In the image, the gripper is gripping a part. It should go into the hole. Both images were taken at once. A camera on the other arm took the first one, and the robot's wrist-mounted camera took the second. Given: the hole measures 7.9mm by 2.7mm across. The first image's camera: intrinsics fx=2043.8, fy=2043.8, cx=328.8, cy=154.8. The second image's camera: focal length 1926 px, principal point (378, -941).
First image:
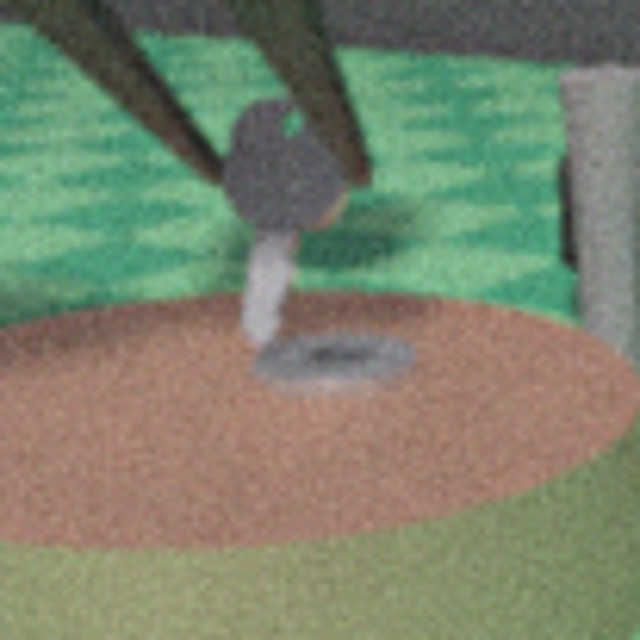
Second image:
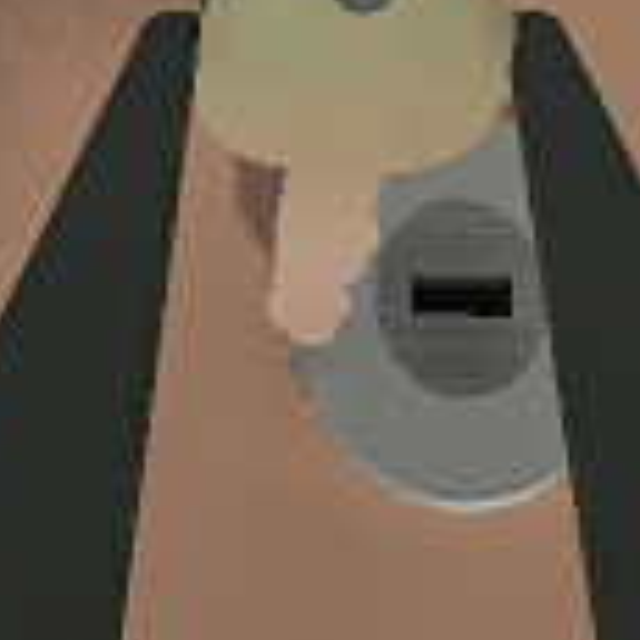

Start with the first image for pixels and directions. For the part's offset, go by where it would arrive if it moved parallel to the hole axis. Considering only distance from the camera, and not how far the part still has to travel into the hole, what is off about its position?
It is too far from the camera
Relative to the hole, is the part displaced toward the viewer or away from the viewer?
Away from the viewer
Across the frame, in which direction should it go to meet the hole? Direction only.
right
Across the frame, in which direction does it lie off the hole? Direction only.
left
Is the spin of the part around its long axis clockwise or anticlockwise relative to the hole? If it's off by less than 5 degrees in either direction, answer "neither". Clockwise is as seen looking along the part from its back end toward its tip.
neither
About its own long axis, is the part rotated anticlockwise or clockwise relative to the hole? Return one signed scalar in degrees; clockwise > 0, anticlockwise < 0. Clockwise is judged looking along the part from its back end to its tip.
-1
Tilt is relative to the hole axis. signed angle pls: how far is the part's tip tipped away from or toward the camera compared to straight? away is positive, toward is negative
-18°
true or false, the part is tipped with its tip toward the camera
true
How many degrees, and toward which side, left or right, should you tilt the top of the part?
11 degrees, left
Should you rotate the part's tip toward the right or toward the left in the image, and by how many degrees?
Toward the right, 11°
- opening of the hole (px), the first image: (334, 355)
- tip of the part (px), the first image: (263, 344)
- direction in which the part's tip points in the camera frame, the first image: [-0.14, 0.98, -0.12]
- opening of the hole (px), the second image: (461, 295)
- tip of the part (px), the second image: (314, 329)
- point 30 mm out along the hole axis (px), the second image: (499, 167)
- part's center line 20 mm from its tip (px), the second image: (340, 142)
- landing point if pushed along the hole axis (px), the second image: (313, 336)
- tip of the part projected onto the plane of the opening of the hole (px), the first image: (263, 356)
